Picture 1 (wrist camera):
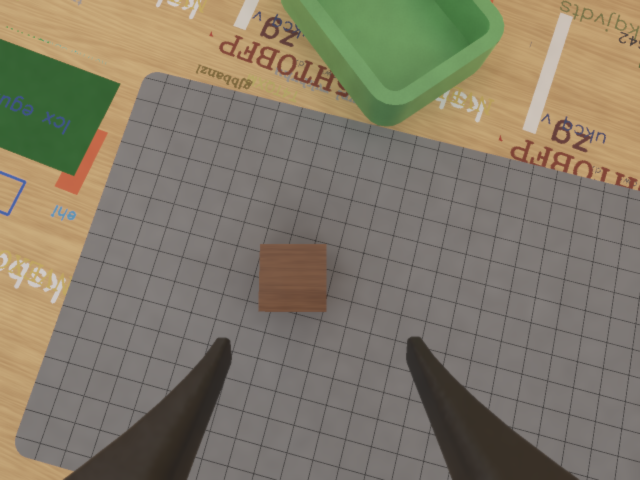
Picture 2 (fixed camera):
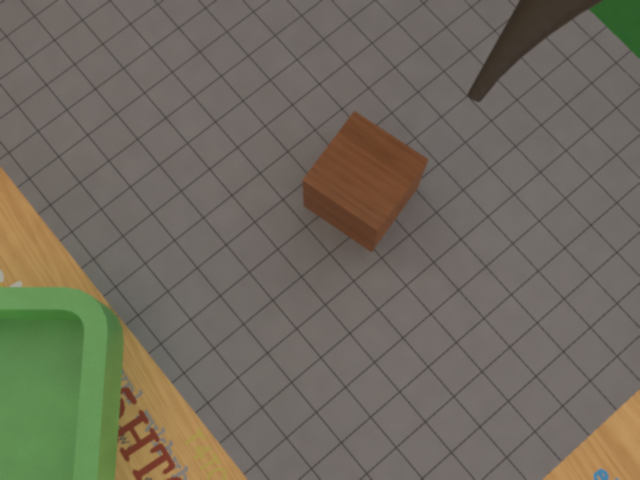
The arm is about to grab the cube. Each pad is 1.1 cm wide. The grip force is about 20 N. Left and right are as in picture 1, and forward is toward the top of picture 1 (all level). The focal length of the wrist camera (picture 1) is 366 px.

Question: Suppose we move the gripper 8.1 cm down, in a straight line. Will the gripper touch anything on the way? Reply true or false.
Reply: true

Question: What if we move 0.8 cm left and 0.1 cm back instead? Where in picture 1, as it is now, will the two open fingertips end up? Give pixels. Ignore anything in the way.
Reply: (209, 352) and (384, 351)

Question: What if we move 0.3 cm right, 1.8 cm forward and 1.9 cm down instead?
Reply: (252, 297) and (402, 296)

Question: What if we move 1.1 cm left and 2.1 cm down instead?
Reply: (216, 341) and (366, 341)

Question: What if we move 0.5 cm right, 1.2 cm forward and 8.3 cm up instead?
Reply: (120, 351) and (592, 348)

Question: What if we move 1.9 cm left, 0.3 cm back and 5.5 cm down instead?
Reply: (218, 338) and (342, 337)

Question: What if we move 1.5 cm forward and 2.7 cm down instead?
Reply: (247, 304) and (390, 303)

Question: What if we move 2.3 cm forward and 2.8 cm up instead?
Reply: (210, 282) and (427, 281)

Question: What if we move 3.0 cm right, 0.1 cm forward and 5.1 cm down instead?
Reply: (317, 332) and (442, 331)
